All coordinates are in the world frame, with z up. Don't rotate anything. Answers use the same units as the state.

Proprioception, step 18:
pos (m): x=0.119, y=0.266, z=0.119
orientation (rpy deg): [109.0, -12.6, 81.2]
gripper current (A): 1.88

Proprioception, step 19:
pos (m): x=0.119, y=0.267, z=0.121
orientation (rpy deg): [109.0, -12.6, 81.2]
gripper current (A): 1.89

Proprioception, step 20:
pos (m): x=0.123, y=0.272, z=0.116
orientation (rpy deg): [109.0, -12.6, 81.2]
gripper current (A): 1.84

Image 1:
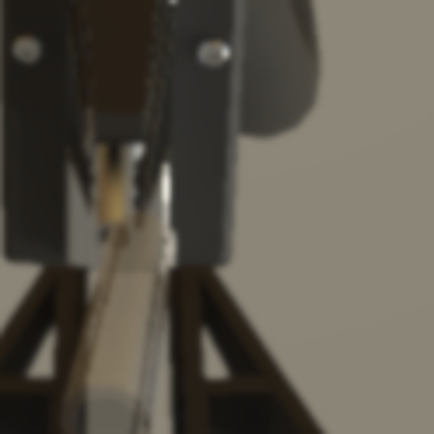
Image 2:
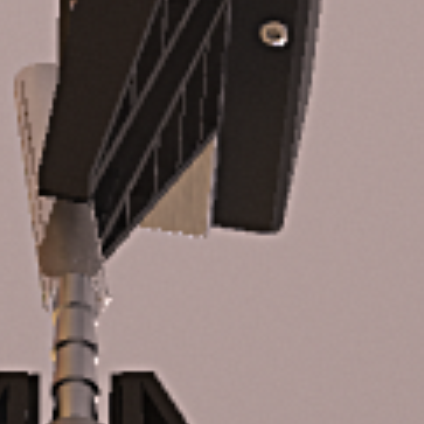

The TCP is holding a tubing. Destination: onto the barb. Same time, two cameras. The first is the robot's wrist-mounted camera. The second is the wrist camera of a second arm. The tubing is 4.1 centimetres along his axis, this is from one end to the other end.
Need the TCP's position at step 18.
x=0.119, y=0.266, z=0.119

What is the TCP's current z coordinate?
0.116 m

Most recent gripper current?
1.84 A
